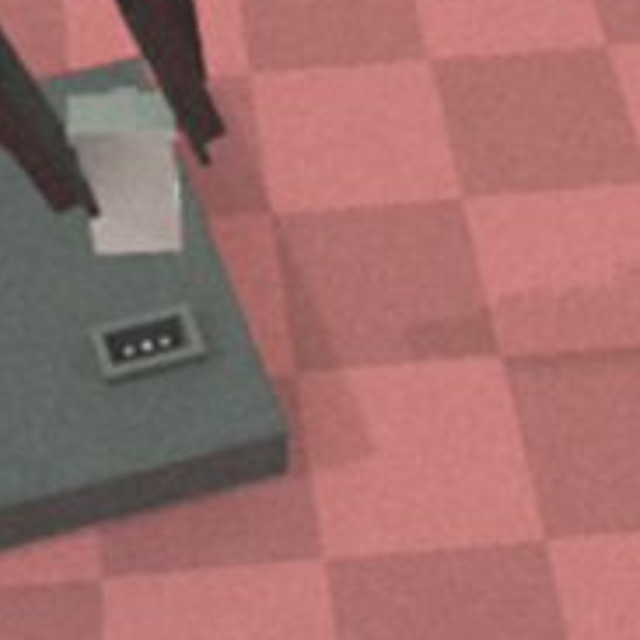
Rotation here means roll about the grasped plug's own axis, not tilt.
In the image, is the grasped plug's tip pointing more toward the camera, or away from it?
away

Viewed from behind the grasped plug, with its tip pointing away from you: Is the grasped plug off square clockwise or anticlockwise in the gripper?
clockwise

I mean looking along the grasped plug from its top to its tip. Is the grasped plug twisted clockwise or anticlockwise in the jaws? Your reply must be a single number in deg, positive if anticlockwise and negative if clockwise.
-17.8

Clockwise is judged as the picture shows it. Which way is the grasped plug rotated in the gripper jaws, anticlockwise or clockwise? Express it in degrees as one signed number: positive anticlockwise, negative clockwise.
-17.8
